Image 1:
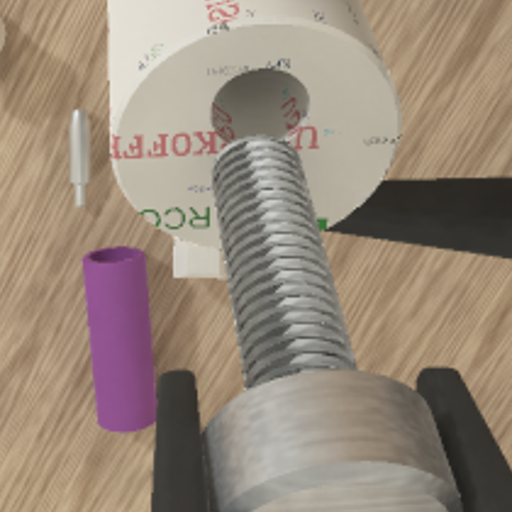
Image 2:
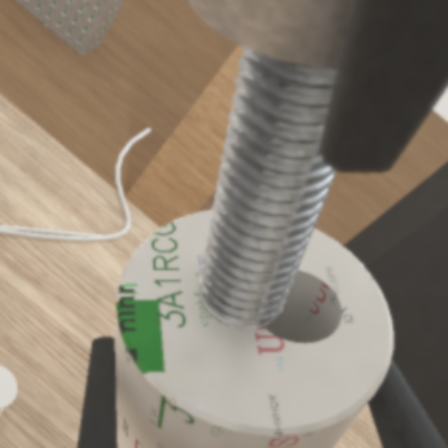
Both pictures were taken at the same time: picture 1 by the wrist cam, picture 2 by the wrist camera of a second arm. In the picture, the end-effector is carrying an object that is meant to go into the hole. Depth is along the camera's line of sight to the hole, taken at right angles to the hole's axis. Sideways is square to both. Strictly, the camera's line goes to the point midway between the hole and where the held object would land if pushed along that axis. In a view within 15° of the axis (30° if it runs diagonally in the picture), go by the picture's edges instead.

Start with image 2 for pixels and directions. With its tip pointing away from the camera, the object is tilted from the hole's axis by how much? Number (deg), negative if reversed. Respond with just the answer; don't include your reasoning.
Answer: +1
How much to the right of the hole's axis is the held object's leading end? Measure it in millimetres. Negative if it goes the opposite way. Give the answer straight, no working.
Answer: -9.7
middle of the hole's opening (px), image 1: [260, 111]
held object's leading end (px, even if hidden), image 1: [254, 168]
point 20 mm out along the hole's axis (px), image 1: [277, 186]
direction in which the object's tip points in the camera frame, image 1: [-0.03, -0.69, 0.72]
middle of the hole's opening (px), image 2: [295, 304]
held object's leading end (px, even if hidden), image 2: [240, 294]
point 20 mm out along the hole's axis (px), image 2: [325, 231]
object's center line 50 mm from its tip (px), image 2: [310, 45]
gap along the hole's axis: 2.2 mm
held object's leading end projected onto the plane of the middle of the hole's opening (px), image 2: [238, 301]
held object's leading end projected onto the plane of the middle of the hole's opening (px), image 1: [253, 160]
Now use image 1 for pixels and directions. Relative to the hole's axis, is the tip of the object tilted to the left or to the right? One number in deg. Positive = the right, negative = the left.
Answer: -1
